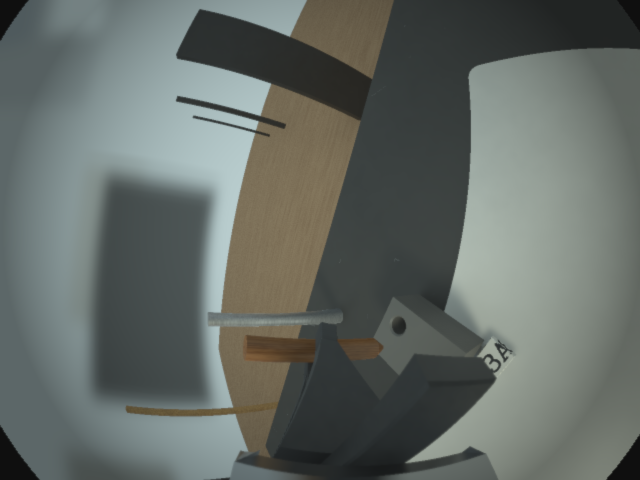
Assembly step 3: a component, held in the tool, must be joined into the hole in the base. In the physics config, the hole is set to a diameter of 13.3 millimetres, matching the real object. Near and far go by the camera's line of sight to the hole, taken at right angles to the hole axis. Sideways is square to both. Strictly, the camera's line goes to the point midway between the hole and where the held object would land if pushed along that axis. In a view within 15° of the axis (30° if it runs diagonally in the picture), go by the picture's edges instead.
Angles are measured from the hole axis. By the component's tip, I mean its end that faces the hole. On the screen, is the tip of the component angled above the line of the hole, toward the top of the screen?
No
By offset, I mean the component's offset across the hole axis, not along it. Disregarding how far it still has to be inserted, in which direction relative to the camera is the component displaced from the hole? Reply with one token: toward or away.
toward
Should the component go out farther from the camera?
Yes
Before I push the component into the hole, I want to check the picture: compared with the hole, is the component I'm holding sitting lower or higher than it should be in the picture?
lower
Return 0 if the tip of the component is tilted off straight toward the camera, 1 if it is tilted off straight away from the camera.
0
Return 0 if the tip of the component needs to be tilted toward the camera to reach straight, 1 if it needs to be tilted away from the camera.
1
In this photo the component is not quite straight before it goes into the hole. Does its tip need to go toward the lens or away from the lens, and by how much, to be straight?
Away from the lens, 5°
